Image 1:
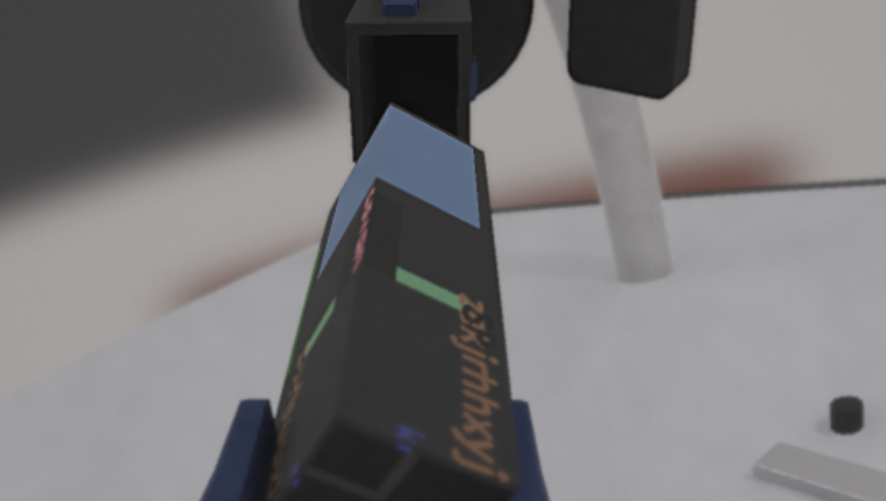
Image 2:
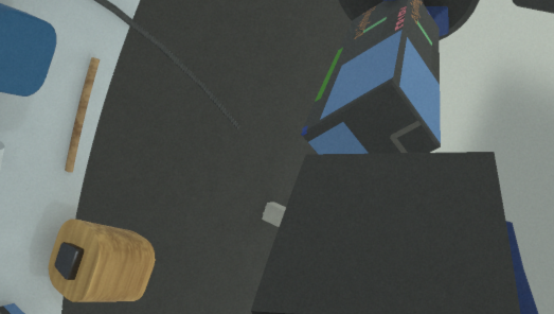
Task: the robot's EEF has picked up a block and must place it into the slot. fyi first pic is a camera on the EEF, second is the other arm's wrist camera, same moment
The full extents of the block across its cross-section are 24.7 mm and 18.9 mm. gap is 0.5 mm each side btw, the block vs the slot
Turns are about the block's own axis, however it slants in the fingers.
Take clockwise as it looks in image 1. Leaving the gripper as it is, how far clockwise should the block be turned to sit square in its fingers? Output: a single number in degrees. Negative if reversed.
-30

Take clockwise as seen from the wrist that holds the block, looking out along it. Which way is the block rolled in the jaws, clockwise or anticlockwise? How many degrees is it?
Clockwise, 30°

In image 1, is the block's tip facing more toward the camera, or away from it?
Away

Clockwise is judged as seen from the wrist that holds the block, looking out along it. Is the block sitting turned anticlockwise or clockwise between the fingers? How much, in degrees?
Clockwise, 30°

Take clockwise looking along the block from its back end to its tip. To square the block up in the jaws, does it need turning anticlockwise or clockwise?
Anticlockwise
